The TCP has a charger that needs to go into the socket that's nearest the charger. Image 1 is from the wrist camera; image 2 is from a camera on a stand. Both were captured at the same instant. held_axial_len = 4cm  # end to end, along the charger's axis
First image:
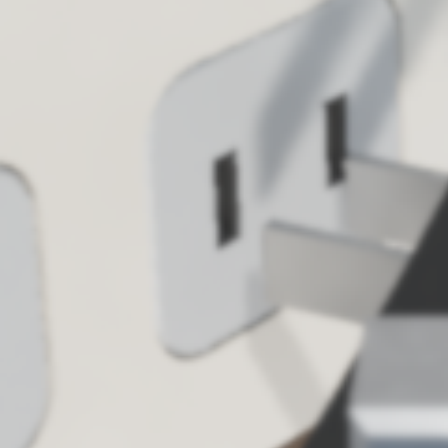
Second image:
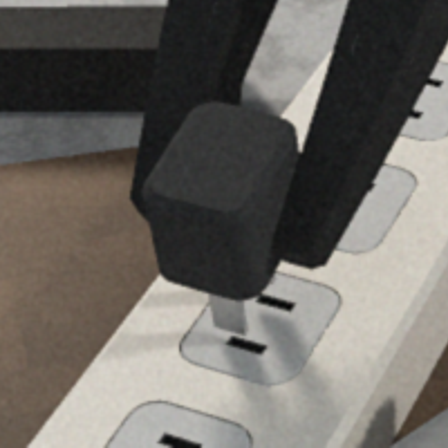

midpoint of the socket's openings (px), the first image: x=283, y=169
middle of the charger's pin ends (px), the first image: x=306, y=224
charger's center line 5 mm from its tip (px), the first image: x=365, y=238
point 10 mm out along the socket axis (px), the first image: x=386, y=203
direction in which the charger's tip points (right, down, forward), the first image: [-0.93, -0.19, 0.33]
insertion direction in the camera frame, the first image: [-0.84, -0.26, 0.48]
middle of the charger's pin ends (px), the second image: x=245, y=304
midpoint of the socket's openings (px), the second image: x=261, y=323
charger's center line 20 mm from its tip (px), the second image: x=233, y=232
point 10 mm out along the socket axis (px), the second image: x=259, y=282
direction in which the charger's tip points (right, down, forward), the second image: [0.09, 0.77, 0.63]
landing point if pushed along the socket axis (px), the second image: x=246, y=316
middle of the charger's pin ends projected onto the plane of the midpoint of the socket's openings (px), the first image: x=277, y=215

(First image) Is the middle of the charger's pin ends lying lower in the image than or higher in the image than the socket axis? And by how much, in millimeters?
lower, 3.4 mm

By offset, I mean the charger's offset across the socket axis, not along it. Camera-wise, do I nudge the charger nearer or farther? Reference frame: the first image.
nearer

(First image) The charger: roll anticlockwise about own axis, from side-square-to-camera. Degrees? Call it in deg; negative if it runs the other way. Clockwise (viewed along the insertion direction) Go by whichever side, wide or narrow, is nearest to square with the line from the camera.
+30

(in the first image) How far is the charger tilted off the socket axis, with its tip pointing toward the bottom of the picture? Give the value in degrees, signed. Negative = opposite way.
+5

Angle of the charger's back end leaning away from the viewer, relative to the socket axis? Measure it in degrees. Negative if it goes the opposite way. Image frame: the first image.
+9

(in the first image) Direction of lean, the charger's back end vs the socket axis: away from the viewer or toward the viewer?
away

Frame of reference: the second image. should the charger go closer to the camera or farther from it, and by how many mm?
closer to the camera, 2.4 mm

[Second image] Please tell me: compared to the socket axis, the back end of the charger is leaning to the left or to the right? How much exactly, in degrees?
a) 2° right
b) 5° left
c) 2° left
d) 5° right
b
